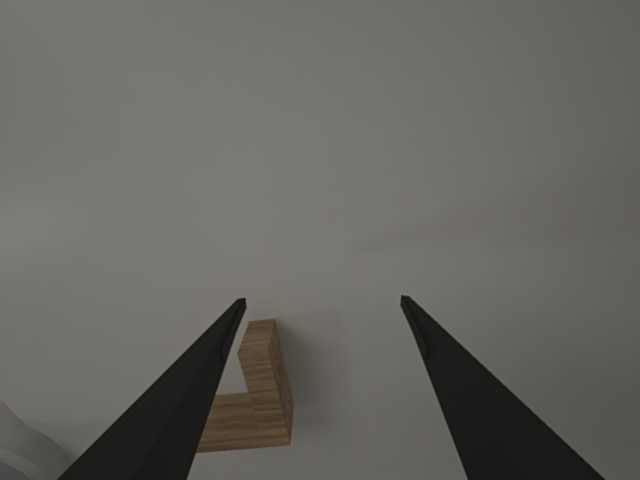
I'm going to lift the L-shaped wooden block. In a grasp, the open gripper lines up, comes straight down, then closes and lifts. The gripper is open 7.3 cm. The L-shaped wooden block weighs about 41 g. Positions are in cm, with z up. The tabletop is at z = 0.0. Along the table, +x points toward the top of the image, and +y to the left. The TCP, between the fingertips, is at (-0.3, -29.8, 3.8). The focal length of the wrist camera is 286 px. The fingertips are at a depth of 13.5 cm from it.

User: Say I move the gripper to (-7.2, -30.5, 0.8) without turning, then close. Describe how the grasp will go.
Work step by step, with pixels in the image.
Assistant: Open fingertips: (277, 366) and (388, 364)
Their height above the table: 0.8 cm
Way in: a finger hits the L-shaped wooden block at (271, 396).
Answer: A finger hits the L-shaped wooden block on the way in.
